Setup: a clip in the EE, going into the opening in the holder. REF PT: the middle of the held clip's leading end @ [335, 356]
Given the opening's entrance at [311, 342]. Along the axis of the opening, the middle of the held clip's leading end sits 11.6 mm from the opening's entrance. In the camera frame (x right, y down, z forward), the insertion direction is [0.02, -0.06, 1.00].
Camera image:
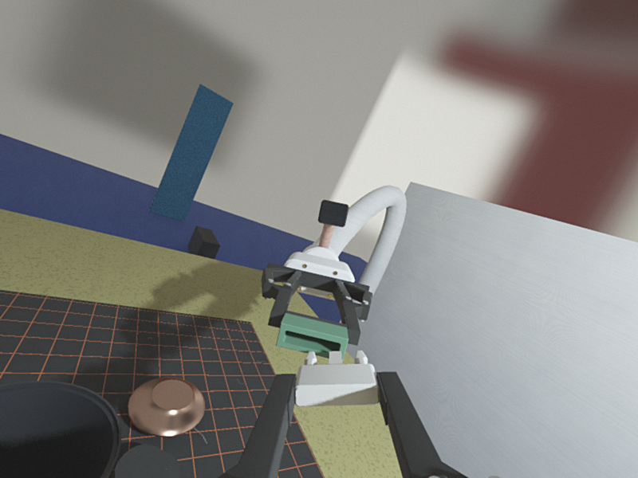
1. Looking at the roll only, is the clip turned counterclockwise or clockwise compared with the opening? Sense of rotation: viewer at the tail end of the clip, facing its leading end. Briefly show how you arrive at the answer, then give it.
Across its leading end, its midline runs from [308, 357] to [362, 356]
Matched to the opening, that would run from [309, 350] to [361, 363]
So it's rolled about 15° counterclockwise
Answer: counterclockwise
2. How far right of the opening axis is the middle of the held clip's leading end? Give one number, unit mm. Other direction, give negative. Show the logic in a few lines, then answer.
Leading end at [335, 356], opening at [311, 342]
Gap along the axis ≈ 11.6 mm
Pushed straight in, it lands at [335, 347]
Its miss has a component of 23.4 px right
Scale that way ≈ 1.72 px/mm
Offset = 23.4 / 1.72 = 13.6 mm
Answer: 13.6
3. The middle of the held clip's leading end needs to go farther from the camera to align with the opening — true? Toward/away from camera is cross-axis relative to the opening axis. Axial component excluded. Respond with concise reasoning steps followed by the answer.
Leading end at [335, 356], opening at [311, 342]
Gap along the axis ≈ 11.6 mm
Pushed straight in, it lands at [335, 347]
Its miss has a component of 2.8 px farther from the camera
Scale that way ≈ 1.67 px/mm
Offset = 2.8 / 1.67 = 1.7 mm
Answer: no
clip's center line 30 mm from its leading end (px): [336, 390]
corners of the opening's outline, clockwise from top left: [285, 329], [341, 343], [338, 355], [282, 341]
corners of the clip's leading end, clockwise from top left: [308, 351], [362, 350], [362, 361], [308, 363]
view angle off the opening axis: 25°
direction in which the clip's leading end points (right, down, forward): [0.02, -0.06, 1.00]
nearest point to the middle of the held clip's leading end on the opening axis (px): [310, 352]
